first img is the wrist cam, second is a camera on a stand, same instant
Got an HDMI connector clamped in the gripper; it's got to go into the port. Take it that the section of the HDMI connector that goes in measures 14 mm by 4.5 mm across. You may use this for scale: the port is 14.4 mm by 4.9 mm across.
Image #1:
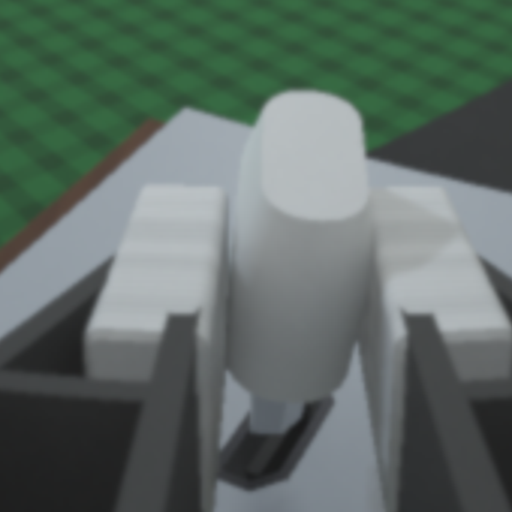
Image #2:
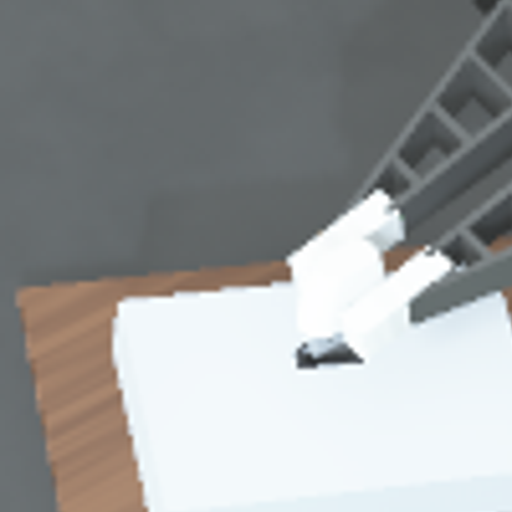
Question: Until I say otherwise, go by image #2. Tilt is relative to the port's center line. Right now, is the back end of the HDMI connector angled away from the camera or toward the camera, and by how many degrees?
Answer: Away from the camera, 6 degrees
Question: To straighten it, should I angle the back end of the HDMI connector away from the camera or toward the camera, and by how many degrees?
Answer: Toward the camera, 6 degrees
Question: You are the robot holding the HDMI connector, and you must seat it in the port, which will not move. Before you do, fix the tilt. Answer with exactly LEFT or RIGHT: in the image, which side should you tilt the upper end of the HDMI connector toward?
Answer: RIGHT
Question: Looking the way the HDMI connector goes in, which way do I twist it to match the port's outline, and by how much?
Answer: Clockwise, 26°
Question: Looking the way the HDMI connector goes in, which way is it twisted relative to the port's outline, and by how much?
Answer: Counterclockwise, 26°
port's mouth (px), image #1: (278, 428)
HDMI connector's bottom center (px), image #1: (275, 376)
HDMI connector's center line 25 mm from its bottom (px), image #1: (309, 176)
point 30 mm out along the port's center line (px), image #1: (280, 190)
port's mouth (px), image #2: (329, 352)
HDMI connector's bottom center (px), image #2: (332, 338)
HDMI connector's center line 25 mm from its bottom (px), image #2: (345, 267)
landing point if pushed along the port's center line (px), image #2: (327, 355)
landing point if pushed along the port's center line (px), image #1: (275, 422)
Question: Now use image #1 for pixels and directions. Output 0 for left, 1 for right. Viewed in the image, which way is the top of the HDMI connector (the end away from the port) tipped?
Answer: 1
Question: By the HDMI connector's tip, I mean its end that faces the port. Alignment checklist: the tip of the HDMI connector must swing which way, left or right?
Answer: right
